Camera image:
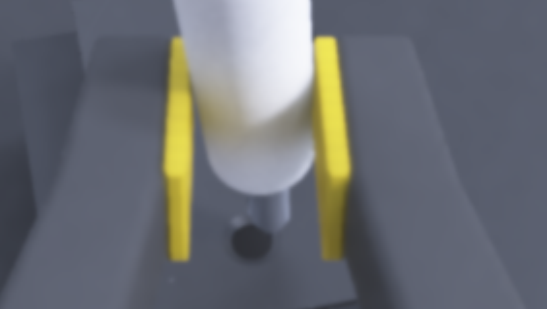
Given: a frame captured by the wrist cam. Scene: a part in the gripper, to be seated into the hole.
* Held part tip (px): [272, 233]
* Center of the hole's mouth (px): [251, 239]
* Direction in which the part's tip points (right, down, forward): [0.08, 0.45, 0.89]
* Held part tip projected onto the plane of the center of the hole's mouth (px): [272, 237]
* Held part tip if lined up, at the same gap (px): [251, 235]
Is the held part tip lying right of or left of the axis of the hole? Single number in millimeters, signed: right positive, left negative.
+3
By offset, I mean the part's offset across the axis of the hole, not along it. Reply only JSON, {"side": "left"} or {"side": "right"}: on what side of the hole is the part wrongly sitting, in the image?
{"side": "right"}
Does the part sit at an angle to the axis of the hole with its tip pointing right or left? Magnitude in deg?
Right, 4°
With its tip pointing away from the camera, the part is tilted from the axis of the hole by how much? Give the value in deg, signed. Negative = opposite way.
+10
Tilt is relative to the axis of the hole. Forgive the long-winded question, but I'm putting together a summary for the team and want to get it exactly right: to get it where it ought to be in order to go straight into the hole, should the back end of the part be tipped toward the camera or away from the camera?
Away
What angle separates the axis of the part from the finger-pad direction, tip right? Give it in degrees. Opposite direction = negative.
+4
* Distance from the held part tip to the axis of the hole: 3 mm
